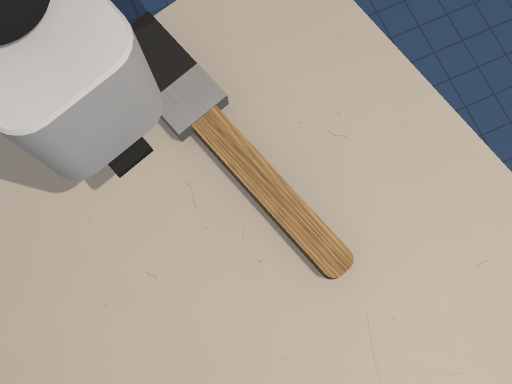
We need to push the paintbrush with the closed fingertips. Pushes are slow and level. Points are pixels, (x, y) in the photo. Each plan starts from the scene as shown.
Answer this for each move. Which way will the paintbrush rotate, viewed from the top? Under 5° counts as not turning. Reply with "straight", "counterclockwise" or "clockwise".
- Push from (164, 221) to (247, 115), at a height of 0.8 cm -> counterclockwise
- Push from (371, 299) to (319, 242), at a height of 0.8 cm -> straight
